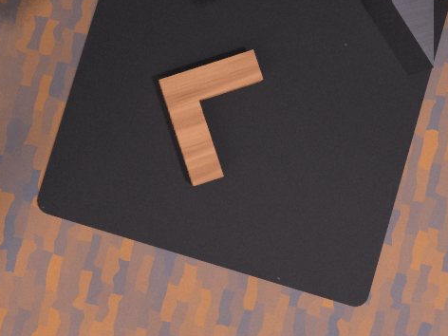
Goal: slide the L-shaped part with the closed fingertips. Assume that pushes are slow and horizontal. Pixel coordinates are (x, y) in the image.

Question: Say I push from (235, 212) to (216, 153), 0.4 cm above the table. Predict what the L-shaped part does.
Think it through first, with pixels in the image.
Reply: In the image, it goes mostly up.
The center of mass is at (203, 108).
The push's line passes through the center of mass.
Pushing up, through the center of mass, slides it with almost no turn.
Answer: It slides along with almost no turn.
